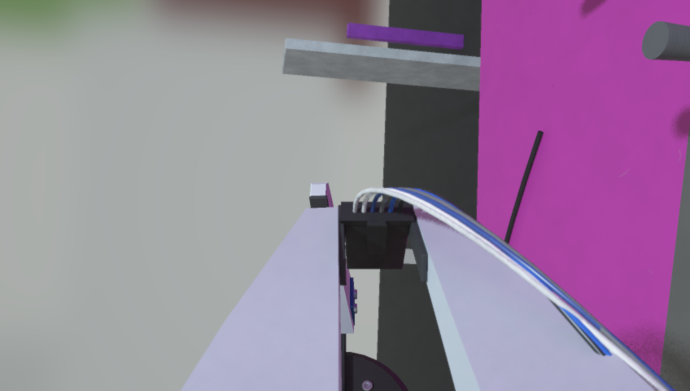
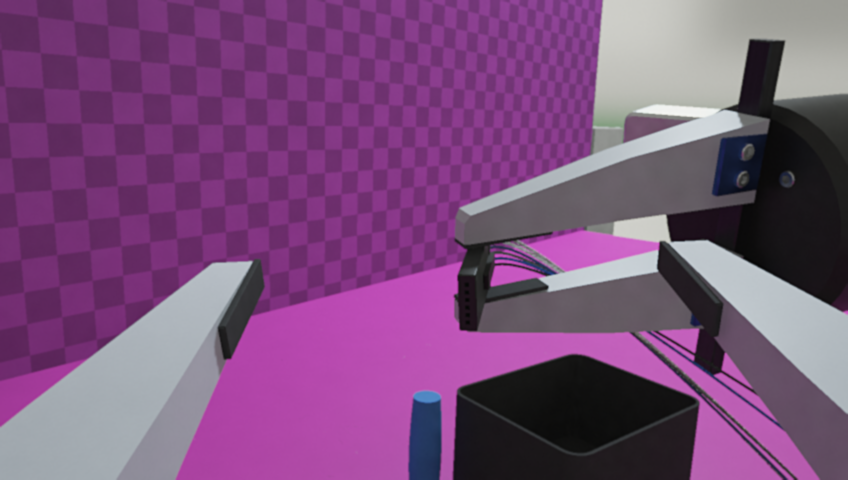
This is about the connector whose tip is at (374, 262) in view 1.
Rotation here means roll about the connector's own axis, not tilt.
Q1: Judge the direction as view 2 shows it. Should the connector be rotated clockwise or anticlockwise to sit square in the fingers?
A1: Clockwise
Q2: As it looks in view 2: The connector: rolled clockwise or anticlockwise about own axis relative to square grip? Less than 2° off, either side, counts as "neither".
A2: Anticlockwise
